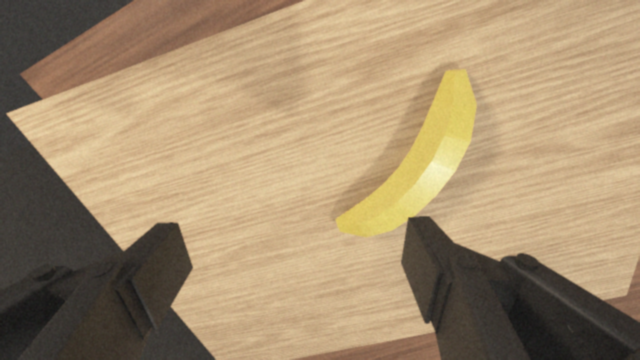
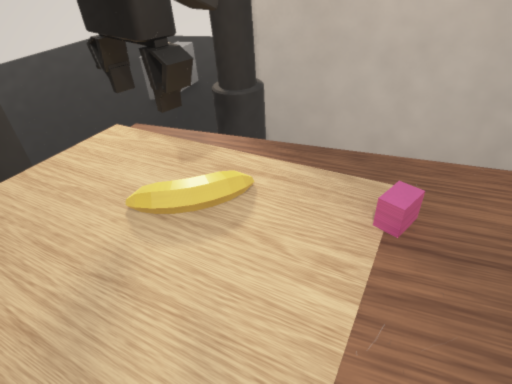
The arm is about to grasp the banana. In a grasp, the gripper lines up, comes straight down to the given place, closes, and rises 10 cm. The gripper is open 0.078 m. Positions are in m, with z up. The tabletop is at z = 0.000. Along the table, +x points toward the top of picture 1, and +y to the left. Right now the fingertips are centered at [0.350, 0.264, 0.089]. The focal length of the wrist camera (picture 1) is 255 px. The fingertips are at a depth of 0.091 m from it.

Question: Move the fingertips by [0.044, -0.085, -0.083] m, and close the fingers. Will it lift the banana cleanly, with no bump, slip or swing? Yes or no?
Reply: Yes
